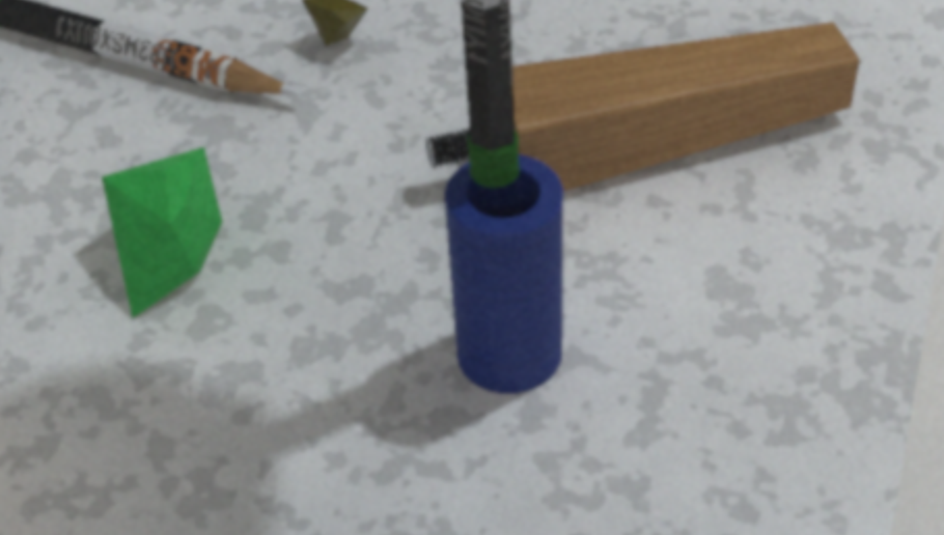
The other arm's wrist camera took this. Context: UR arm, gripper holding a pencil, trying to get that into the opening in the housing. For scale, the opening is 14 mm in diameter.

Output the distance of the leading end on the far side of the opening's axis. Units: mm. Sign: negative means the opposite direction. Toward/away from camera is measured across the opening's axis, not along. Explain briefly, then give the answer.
Leading end at (494, 174), opening at (503, 191)
Gap along the axis ≈ 0.3 mm
Pushed straight in, it lands at (494, 175)
Its miss has a component of 16.7 px away from the camera
Scale that way ≈ 3.54 px/mm
Offset = 16.7 / 3.54 = 4.7 mm
Answer: 4.7

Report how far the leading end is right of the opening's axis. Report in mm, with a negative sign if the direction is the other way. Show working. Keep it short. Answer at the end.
Leading end at (494, 174), opening at (503, 191)
Gap along the axis ≈ 0.3 mm
Pushed straight in, it lands at (494, 175)
Its miss has a component of 7.9 px left
Scale that way ≈ 5.14 px/mm
Offset = 7.9 / 5.14 = 1.5 mm
Answer: -1.5

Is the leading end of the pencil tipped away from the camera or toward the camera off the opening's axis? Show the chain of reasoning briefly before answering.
If it were straight, the pencil would be seen about 47° from end-on
It's seen about 49° from end-on
Its back end leans 49 - 47 = 2° away from the camera, so its leading end points toward the camera
Answer: Toward

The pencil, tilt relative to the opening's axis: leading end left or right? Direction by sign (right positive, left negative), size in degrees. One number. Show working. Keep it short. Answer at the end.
Leading end at (494, 174)
30 mm back along its center line: (488, 49)
If it were straight, that would be at (489, 52)
The difference has a component of 1.2 px left
At about 5.54 px/mm, that's 1.2 / 5.54 = 0.2 mm
Its back end leans asin(0.2 / 30) = 0° that way
Answer: 0

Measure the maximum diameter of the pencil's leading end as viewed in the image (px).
39

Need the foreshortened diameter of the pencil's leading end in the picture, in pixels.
26

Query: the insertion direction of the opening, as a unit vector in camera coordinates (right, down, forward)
[0.02, 0.65, 0.76]

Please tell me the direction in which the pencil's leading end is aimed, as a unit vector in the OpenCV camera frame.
[0.03, 0.67, 0.74]
